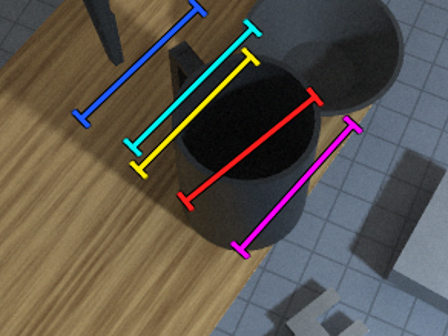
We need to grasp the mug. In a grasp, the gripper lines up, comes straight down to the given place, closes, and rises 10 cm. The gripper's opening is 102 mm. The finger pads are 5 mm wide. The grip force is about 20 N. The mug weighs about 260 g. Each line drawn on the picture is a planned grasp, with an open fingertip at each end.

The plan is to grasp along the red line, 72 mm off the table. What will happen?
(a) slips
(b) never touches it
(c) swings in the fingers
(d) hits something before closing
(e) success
e
